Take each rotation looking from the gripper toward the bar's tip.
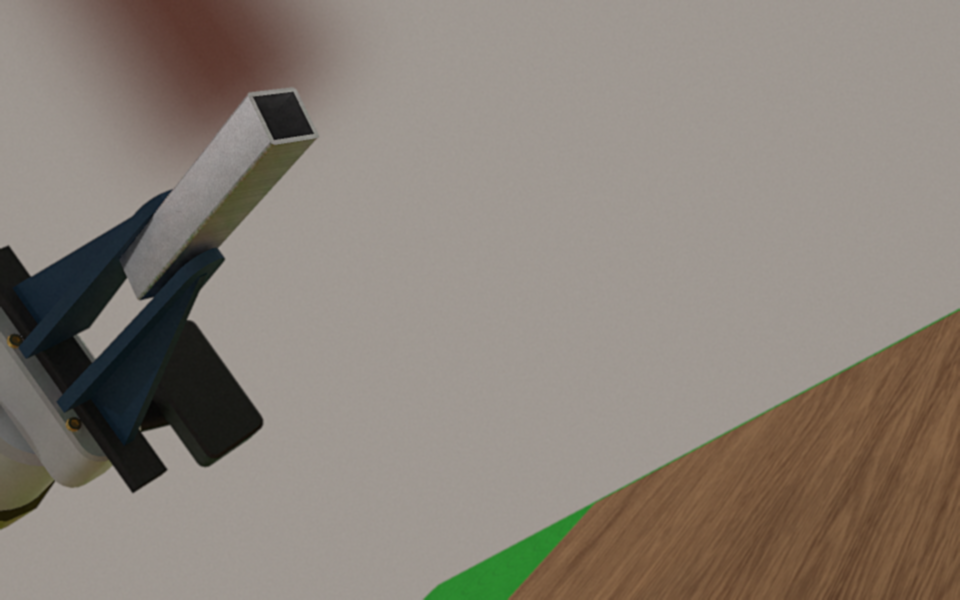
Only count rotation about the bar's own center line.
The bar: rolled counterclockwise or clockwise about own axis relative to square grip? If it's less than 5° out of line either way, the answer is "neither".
Counterclockwise
